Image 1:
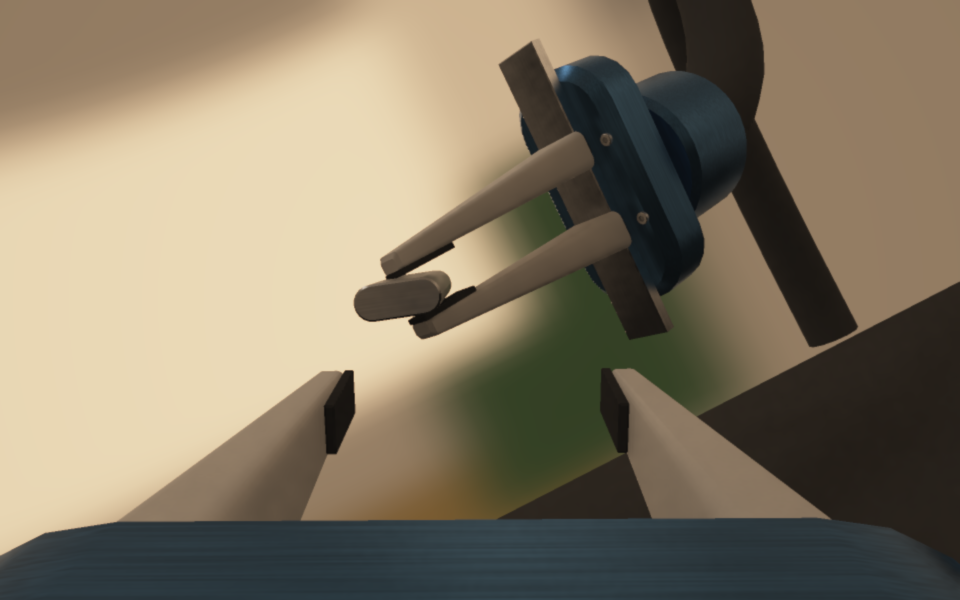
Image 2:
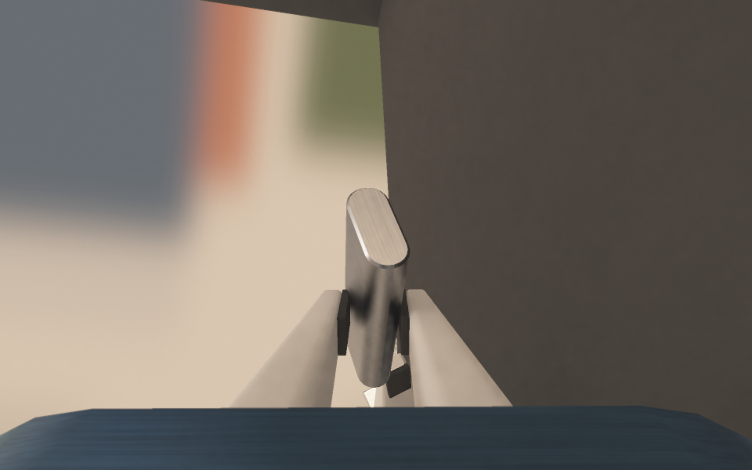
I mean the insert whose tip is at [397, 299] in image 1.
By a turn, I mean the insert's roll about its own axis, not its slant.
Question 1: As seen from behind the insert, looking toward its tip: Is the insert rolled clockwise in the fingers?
no
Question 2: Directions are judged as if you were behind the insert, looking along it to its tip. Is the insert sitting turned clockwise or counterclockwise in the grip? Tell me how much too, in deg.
18° counterclockwise
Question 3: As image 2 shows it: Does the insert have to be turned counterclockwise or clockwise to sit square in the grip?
clockwise
